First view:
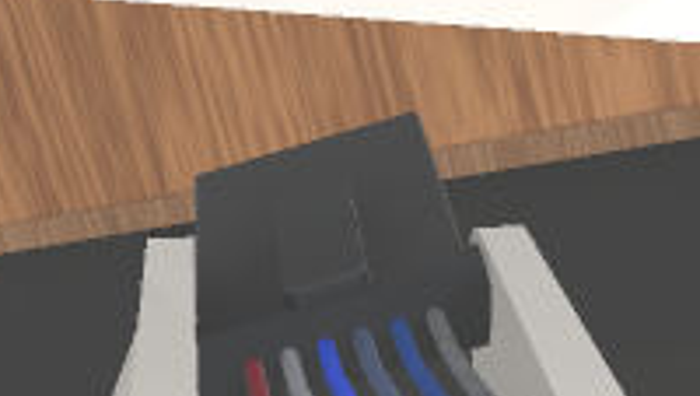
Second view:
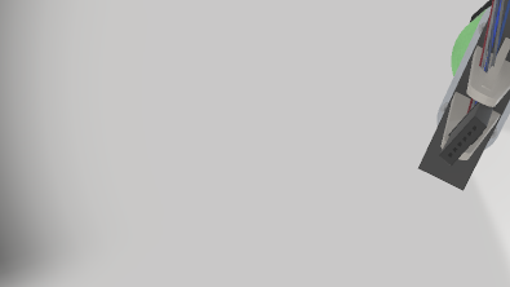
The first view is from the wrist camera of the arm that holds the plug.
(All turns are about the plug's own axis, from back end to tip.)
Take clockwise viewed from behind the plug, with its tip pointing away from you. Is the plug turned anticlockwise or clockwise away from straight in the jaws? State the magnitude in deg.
15° anticlockwise
